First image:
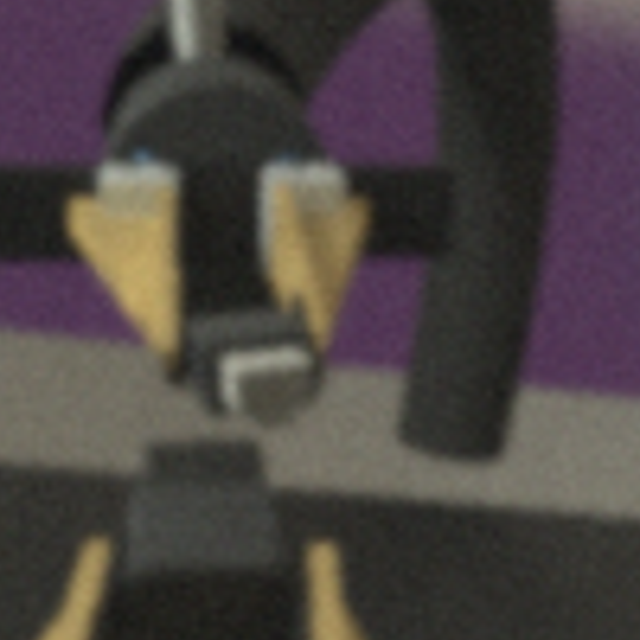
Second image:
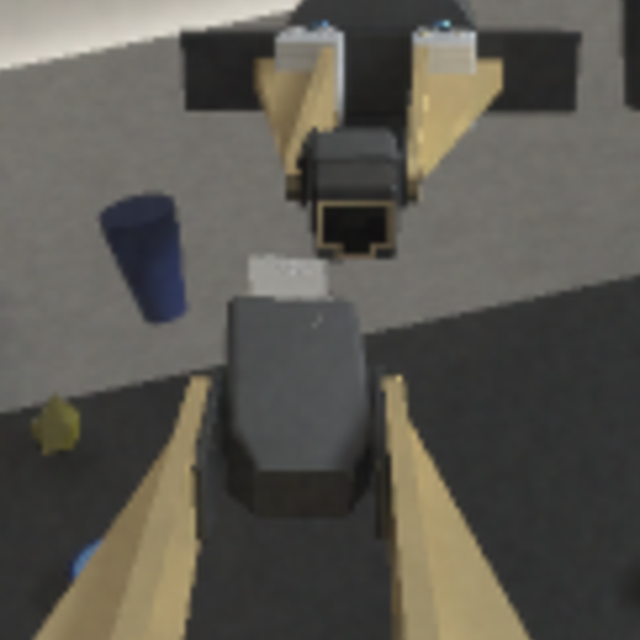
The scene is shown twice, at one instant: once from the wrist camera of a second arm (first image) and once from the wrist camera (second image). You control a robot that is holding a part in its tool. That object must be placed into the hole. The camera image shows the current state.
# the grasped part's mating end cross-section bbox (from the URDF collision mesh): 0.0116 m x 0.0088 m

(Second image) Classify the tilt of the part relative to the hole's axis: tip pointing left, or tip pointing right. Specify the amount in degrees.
5 degrees left

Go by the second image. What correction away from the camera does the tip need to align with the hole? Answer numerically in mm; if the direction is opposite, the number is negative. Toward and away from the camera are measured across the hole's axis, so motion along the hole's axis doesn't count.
1.1

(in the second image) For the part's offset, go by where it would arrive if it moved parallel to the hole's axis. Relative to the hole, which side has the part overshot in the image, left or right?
Left

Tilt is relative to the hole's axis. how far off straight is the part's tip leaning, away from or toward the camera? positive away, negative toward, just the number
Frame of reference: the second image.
-12°

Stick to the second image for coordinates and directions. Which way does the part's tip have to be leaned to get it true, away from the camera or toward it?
Away
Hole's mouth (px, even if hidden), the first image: (203, 489)
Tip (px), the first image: (275, 389)
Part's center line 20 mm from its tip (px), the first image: (255, 369)
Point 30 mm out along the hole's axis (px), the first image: (197, 400)
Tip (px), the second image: (285, 275)
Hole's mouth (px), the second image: (355, 224)
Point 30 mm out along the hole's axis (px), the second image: (357, 285)
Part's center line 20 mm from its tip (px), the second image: (291, 351)
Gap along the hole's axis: 29.6 mm
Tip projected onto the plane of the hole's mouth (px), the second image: (292, 216)
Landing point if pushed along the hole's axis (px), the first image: (292, 476)

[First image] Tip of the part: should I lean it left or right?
Left.

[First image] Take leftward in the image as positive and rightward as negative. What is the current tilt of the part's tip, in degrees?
-6°
